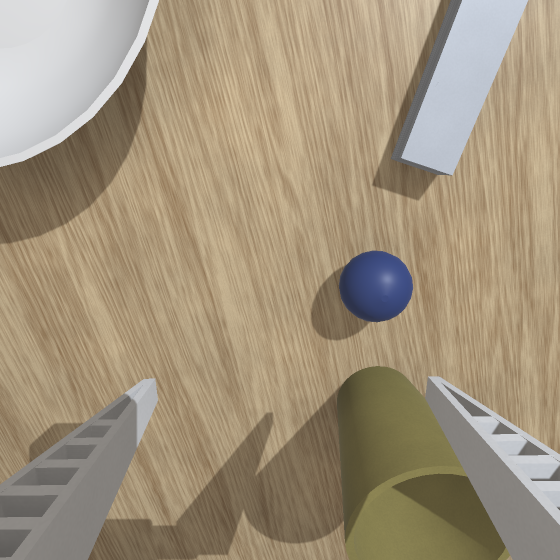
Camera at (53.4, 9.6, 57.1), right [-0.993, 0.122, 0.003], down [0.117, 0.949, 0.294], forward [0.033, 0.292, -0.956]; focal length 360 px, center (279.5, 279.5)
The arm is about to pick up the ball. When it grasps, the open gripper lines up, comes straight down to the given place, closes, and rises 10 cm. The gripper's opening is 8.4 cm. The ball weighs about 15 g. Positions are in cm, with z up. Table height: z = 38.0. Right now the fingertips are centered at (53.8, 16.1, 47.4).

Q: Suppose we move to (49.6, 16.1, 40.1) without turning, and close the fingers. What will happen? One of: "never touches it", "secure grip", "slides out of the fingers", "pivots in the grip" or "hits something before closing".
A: secure grip

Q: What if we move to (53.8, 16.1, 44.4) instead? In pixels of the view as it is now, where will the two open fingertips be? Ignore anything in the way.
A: (181, 344) and (396, 342)
